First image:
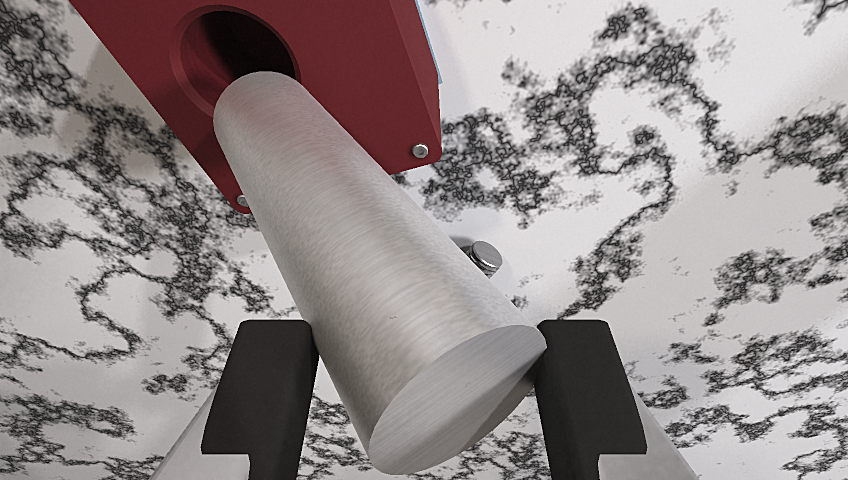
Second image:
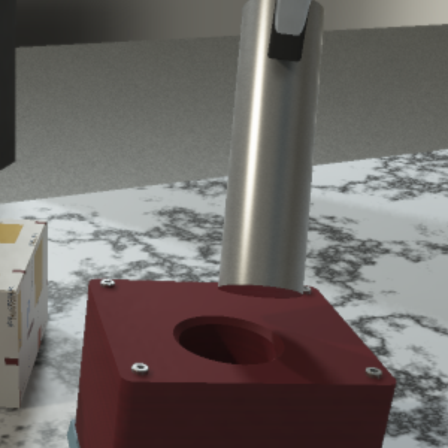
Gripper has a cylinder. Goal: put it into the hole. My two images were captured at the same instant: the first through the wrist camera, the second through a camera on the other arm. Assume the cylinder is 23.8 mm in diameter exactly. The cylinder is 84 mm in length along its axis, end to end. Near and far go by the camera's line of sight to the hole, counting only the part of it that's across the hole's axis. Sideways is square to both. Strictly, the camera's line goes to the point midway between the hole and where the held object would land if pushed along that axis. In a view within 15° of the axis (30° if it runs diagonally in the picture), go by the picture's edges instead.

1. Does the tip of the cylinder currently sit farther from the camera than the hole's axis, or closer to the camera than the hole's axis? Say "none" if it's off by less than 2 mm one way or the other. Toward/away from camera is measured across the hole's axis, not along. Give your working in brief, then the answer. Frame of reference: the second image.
The second image: leading end at (260, 291), hole at (228, 338)
The first image: leading end at (267, 122), hole at (237, 73)
Let g be the gap along the axis, d the offset away from the second image's camera, and s the offset to the right in the second image
s ≈ 6.6 mm
In the second image it looks 14.5 mm out along the axis: 0.91 g + 0.41 d - 0.01 s = 14.5
In the first image it looks 5.1 mm out along the axis: 0.52 g - 0.58 d + 0.63 s = 5.1
Solving: g = 11.9 mm, d = 9.1 mm
So: farther
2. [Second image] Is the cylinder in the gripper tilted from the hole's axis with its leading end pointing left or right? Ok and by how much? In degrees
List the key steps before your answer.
Leading end at (260, 291)
50 mm back along its center line: (274, 121)
If it were straight, that would be at (288, 117)
The difference has a component of 12.9 px left
At about 3.65 px/mm, that's 12.9 / 3.65 = 3.5 mm
Its tail end leans asin(3.5 / 50) = 4° that way, so its leading end points right
So: 4 degrees right
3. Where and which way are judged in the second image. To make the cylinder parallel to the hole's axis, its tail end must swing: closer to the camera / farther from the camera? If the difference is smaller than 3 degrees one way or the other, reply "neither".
closer
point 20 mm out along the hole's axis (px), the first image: (209, 112)
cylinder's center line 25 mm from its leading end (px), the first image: (301, 170)
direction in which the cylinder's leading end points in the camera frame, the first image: [-0.49, -0.55, 0.67]
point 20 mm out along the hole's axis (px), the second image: (238, 272)
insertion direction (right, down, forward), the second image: [-0.10, 0.93, 0.35]
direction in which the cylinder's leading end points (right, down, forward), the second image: [-0.10, 0.98, -0.16]
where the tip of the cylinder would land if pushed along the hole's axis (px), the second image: (254, 329)
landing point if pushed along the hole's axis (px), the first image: (279, 99)
